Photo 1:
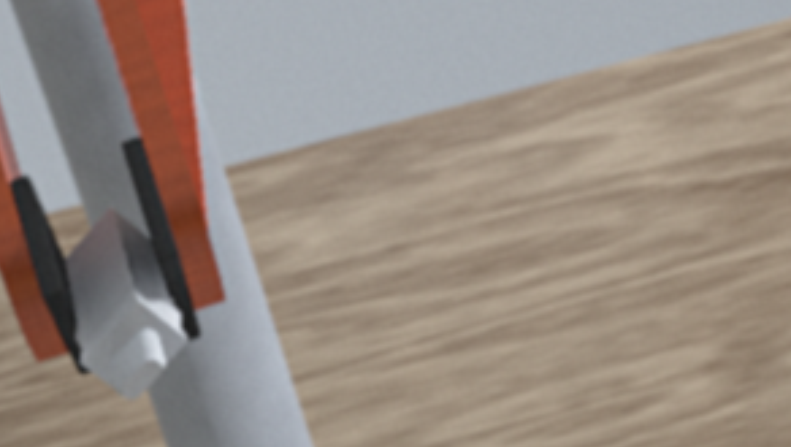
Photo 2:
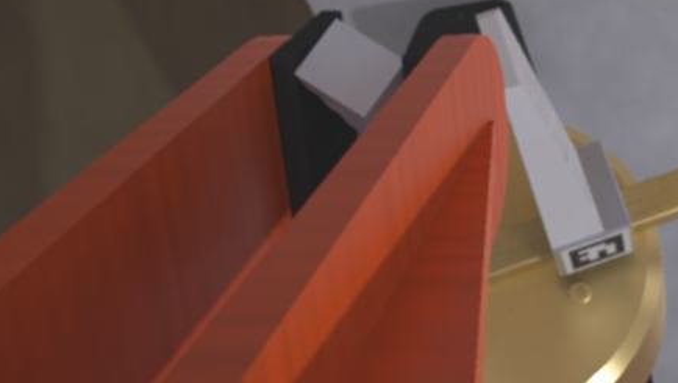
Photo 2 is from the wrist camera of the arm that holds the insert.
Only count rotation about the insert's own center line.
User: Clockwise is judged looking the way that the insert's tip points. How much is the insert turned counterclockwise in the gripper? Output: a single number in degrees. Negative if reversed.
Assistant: -31
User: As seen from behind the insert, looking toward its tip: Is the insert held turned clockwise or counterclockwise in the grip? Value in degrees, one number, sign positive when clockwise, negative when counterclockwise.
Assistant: 31
